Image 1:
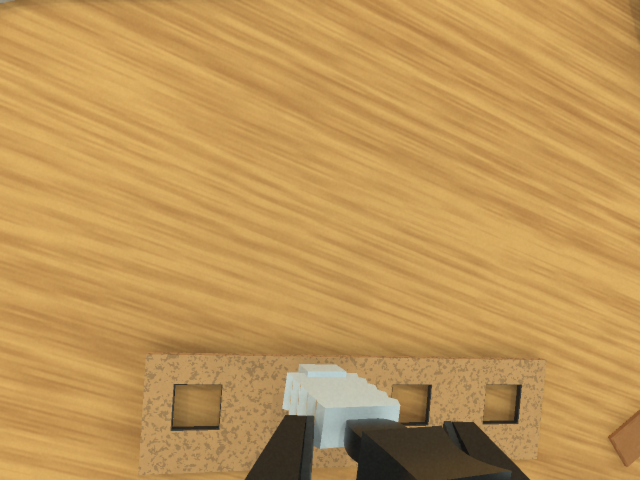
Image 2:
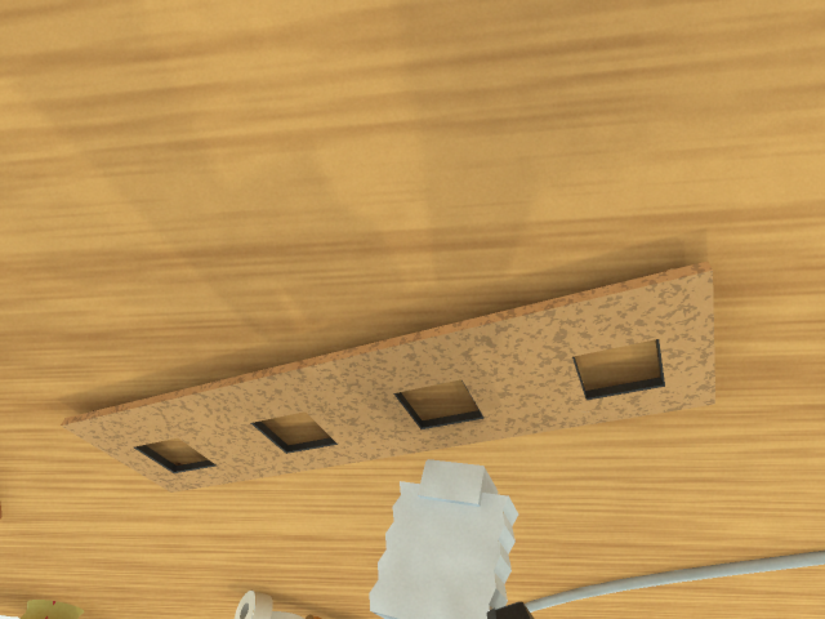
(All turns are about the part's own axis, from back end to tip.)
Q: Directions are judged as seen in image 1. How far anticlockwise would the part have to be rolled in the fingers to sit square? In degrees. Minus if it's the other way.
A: 7
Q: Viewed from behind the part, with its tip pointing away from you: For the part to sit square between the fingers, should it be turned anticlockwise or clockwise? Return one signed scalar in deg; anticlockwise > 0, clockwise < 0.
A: 7
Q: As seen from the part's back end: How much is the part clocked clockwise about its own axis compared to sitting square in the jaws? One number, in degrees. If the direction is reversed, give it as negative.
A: 7
